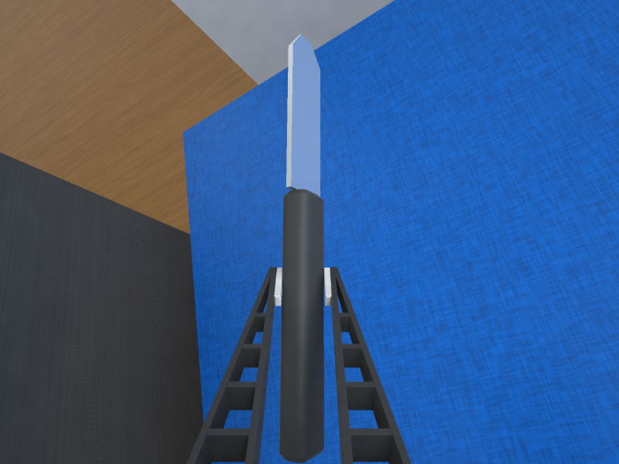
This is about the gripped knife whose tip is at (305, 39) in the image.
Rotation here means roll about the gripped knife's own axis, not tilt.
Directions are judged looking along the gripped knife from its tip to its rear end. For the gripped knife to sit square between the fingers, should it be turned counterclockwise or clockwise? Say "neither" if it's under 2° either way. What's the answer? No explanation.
counterclockwise

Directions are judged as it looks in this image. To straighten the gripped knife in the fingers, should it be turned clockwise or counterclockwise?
clockwise

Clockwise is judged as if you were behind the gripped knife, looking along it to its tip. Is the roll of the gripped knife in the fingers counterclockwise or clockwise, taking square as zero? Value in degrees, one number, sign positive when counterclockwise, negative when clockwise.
30.7

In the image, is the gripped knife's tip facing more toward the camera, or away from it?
away

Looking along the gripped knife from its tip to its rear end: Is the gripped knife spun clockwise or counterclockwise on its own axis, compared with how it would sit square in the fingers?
clockwise
